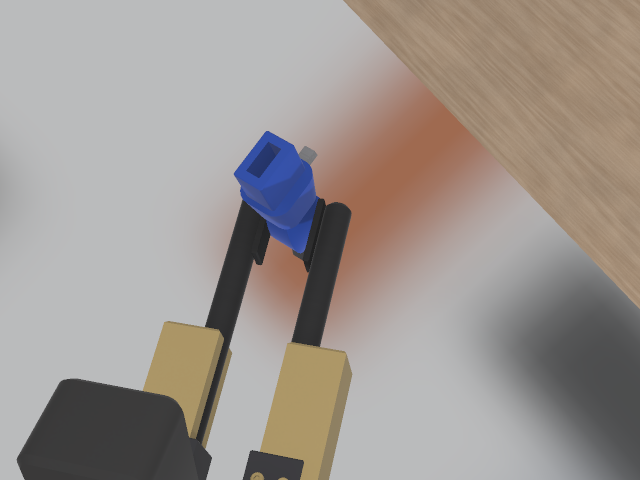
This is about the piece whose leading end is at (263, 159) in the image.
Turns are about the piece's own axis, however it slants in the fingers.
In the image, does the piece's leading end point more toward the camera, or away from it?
Toward
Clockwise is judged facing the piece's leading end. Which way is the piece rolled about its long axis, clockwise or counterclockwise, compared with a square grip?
Clockwise
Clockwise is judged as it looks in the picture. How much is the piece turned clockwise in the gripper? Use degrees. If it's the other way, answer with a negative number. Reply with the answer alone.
24
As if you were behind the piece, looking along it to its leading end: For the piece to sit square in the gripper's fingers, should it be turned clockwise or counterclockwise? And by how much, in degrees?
24° clockwise
